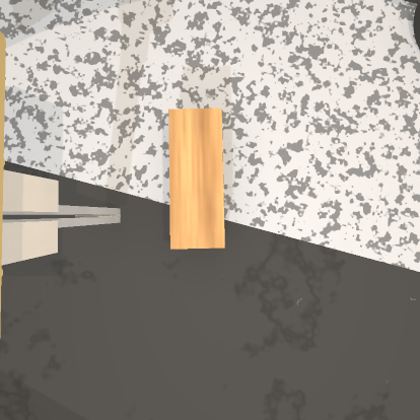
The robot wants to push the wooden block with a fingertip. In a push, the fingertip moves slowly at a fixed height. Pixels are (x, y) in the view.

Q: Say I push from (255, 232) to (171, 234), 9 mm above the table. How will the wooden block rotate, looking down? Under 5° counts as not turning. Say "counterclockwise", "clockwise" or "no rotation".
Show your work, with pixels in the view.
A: In the view, it goes mostly left.
The center of mass is at (198, 180).
The push's line passes below the center of mass.
Pushing left, below the center of mass, turns it clockwise.
Answer: clockwise
